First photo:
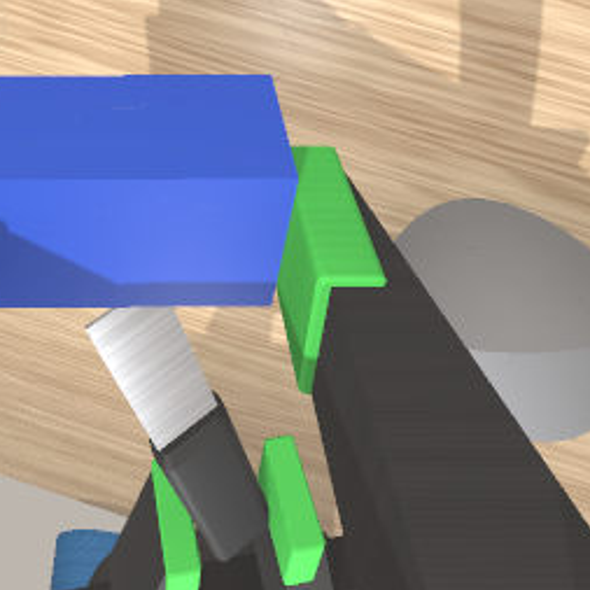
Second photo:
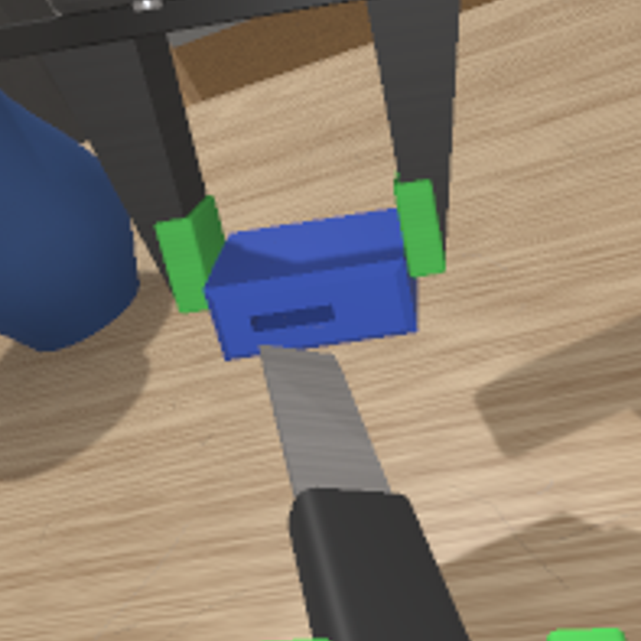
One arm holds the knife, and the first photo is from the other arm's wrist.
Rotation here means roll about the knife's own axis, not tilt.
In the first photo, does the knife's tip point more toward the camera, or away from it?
toward
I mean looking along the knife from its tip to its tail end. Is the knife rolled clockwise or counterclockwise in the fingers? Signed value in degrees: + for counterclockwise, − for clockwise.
+18
